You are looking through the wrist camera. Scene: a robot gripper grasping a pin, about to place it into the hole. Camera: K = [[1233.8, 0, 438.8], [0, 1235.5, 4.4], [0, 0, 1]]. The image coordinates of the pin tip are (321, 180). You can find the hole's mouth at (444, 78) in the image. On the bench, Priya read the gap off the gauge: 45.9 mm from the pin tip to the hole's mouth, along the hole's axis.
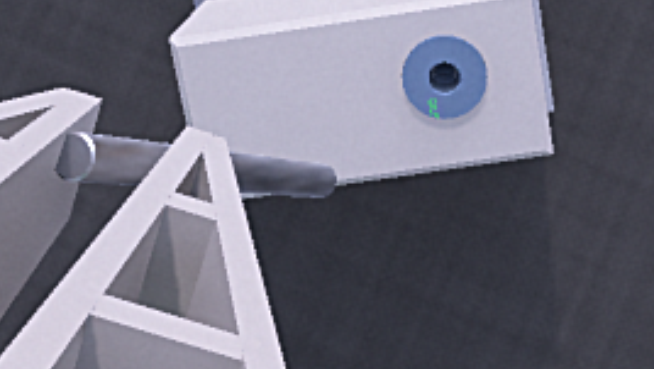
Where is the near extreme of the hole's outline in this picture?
(447, 63)
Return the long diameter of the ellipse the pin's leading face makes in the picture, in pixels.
34
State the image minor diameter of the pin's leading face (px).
31
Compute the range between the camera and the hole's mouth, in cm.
24.2 cm
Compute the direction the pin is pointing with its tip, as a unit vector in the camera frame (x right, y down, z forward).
[0.31, 0.17, 0.94]
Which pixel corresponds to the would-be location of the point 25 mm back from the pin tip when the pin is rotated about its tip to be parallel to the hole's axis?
(303, 243)
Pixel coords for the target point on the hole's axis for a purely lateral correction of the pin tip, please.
(442, 156)
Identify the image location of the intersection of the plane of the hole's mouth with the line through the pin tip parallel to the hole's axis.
(346, 98)
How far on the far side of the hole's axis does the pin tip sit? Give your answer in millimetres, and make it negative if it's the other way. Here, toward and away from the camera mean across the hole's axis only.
7
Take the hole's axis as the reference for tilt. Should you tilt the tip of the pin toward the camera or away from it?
toward
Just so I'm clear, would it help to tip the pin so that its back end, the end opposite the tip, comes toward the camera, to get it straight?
No
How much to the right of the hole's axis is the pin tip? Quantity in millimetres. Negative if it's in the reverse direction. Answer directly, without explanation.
-18
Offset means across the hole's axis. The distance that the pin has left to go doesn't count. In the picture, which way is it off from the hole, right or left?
left
